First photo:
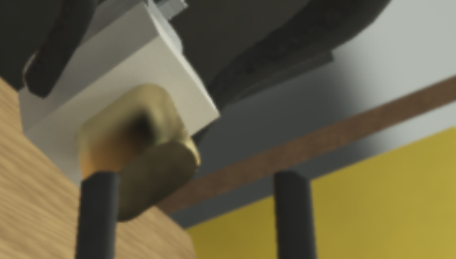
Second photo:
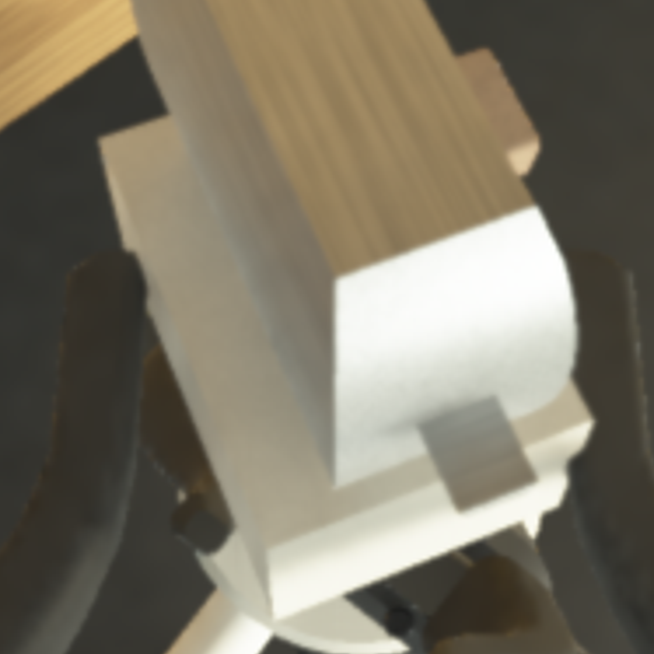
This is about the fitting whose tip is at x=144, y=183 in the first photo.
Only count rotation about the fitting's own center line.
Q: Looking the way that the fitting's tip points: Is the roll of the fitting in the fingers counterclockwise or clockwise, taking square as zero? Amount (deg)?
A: counterclockwise, 22.8°

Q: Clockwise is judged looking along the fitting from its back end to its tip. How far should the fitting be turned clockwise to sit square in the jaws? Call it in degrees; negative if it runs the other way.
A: 22.8

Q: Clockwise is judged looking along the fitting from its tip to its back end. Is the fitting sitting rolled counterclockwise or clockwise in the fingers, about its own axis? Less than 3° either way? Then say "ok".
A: clockwise

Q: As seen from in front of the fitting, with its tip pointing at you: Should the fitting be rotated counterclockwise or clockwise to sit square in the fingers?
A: counterclockwise
